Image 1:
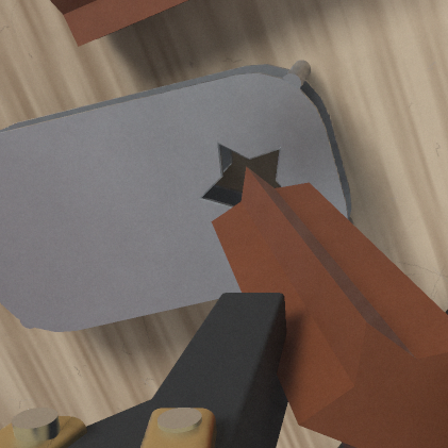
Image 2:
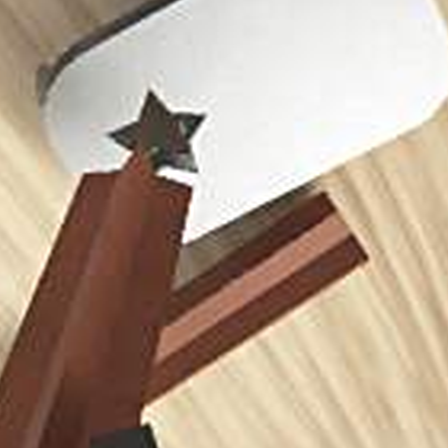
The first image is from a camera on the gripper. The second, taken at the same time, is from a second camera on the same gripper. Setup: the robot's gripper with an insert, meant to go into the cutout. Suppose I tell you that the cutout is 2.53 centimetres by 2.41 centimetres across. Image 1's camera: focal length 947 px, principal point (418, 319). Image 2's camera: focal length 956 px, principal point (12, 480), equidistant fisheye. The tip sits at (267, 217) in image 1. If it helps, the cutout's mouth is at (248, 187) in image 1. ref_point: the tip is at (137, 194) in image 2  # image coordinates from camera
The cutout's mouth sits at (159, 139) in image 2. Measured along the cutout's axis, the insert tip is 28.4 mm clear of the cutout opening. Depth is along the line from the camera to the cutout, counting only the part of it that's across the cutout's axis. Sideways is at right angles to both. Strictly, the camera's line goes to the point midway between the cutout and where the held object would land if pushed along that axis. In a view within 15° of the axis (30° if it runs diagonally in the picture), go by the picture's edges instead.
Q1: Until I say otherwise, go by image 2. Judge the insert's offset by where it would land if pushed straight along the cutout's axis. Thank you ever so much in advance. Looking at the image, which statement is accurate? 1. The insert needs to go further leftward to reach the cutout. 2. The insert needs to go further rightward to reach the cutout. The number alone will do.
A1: 2
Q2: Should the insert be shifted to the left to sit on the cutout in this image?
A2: No
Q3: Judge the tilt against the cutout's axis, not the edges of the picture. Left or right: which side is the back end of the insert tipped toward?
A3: Left
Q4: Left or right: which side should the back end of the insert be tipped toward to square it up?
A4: Right
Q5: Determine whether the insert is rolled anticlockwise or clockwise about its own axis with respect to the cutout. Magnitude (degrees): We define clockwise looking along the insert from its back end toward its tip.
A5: Clockwise, 13°
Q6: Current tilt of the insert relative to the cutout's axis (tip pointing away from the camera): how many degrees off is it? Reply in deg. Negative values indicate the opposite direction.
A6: -4
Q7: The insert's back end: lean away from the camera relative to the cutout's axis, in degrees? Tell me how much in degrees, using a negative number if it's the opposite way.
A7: 4
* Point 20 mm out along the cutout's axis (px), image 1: (235, 209)
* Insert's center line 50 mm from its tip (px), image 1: (305, 273)
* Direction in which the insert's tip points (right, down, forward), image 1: [-0.29, -0.31, 0.91]
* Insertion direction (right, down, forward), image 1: [0.00, -0.40, 0.92]
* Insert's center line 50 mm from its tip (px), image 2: (94, 334)
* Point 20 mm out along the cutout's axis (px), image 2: (171, 168)
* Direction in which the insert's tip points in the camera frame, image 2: [0.26, -0.73, 0.63]
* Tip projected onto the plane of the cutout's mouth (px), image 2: (125, 151)
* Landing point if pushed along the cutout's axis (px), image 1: (282, 185)
